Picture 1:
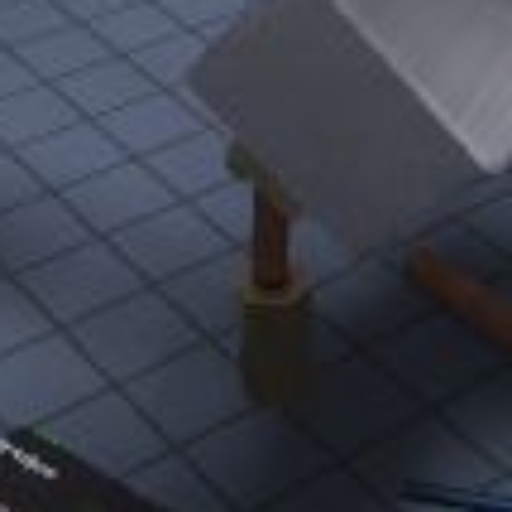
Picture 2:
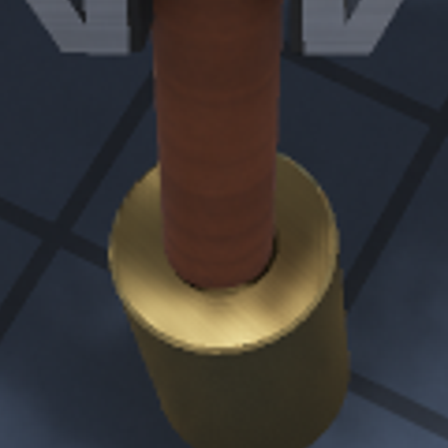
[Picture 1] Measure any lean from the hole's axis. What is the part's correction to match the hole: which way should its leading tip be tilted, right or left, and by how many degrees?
Right, 4 degrees

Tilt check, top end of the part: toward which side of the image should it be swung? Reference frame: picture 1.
Left

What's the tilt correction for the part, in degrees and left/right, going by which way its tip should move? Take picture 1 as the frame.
4° right

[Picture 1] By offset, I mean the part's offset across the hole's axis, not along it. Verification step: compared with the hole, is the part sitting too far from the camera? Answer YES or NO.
YES

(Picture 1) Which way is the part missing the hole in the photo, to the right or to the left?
It's missing it to the left.

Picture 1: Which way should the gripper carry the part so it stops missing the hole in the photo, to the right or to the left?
It should carry it to the right.

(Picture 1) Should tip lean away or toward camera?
toward
